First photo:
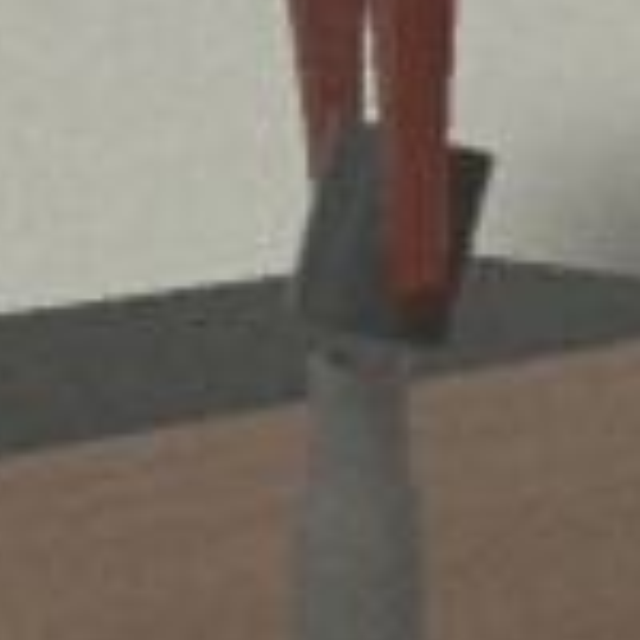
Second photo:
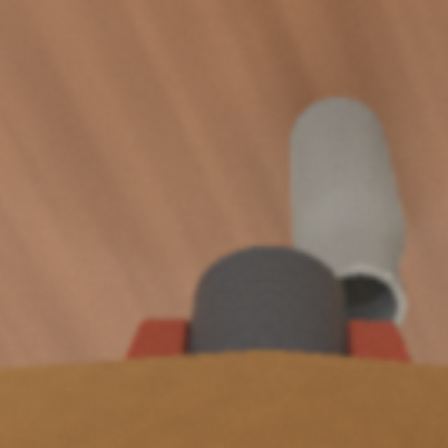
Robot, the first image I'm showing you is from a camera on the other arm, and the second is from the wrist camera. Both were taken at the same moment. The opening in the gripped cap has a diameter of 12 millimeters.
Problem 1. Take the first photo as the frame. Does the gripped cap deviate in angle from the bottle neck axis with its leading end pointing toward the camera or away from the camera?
toward

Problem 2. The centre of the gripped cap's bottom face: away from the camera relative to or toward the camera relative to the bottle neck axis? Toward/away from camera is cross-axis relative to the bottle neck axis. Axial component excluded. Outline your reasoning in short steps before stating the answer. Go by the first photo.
The first photo: leading end at (365, 328), bottle neck at (360, 359)
The second photo: leading end at (269, 303), bottle neck at (359, 308)
Let g be the gap along the axis, d the offset away from the first photo's camera, and s the offset to the right in the first photo
s ≈ 0.5 mm
In the first photo it looks 2.9 mm out along the axis: 0.98 g + 0.18 d = 2.9
In the second photo it looks -9.4 mm across the axis (right is positive): 0.88 d - 0.48 s = -9.4
Solving: g = 4.9 mm, d = -10.4 mm
Answer: toward

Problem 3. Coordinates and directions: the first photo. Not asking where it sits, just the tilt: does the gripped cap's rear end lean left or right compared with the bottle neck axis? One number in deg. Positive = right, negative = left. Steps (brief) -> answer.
Leading end at (365, 328)
10 mm back along its center line: (390, 226)
If it were straight, that would be at (365, 224)
The difference has a component of 25.3 px right
At about 10.28 px/mm, that's 25.3 / 10.28 = 2.5 mm
Its rear end leans asin(2.5 / 10) = 14° that way, so its leading end points left
Answer: 14
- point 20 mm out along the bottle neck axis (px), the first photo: (360, 158)
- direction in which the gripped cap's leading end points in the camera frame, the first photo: [-0.24, 0.92, 0.32]
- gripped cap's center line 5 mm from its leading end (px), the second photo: (268, 335)
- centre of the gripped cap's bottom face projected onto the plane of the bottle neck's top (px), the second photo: (269, 283)
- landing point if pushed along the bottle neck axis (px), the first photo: (364, 378)

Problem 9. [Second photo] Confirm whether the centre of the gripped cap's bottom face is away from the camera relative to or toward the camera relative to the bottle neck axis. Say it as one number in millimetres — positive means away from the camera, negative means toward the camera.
-3.9

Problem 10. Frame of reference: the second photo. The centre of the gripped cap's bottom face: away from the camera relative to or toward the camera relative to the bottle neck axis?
toward

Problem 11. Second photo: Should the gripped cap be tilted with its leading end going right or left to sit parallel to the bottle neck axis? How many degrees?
2° left
